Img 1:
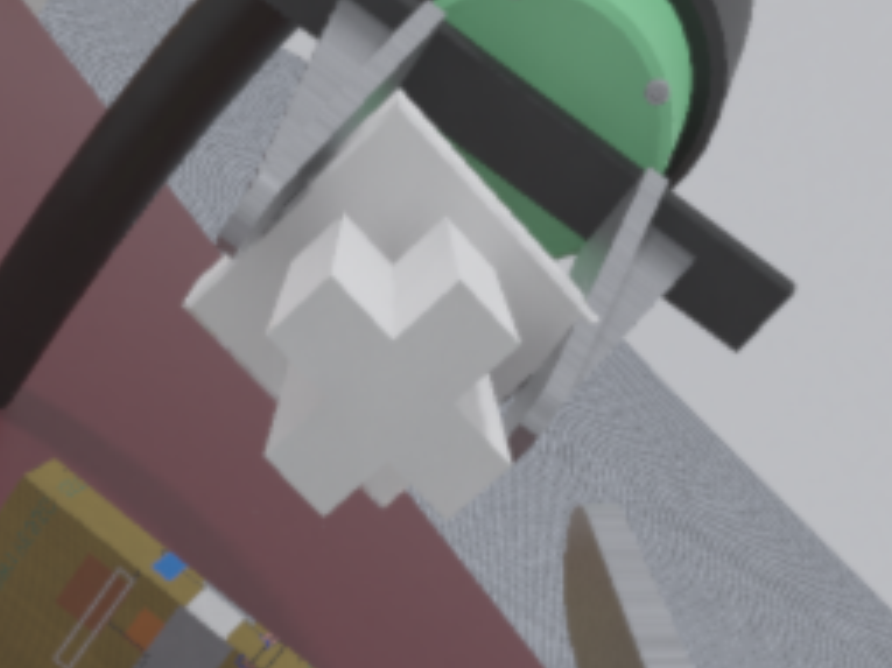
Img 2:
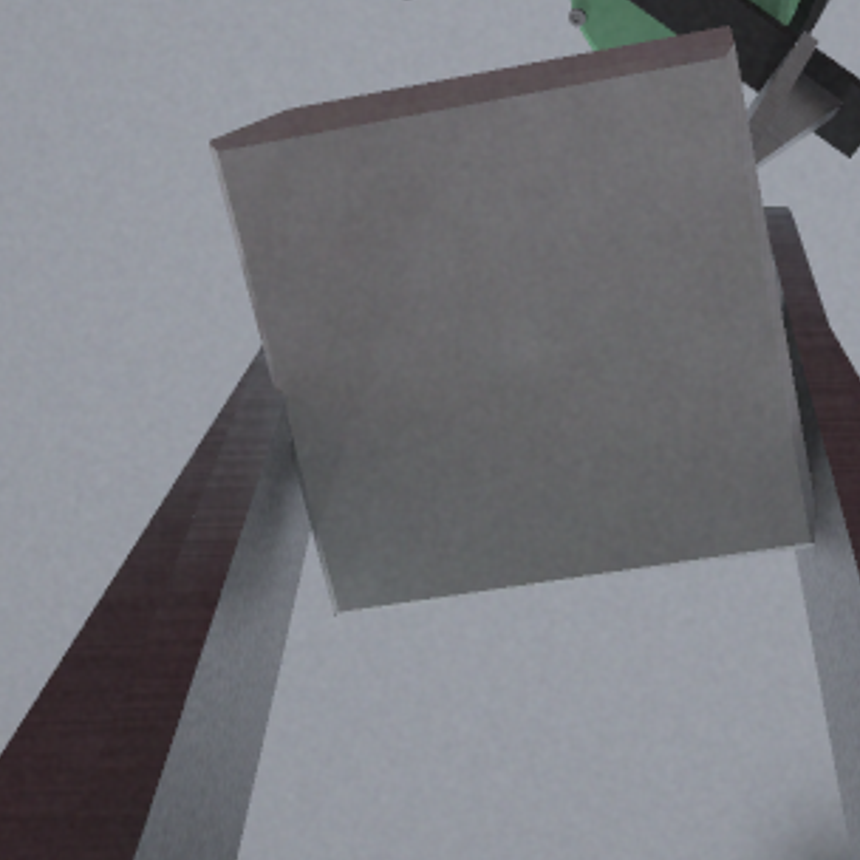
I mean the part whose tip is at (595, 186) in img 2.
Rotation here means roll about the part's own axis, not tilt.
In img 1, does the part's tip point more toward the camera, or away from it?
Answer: Toward
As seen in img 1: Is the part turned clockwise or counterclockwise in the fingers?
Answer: Clockwise
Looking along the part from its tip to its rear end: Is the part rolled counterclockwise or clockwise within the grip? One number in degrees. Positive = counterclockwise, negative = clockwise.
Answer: -12
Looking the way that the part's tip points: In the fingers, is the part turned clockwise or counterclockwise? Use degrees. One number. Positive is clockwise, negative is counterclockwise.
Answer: -12
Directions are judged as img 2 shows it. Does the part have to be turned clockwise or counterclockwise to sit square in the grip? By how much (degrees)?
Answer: 12 degrees clockwise
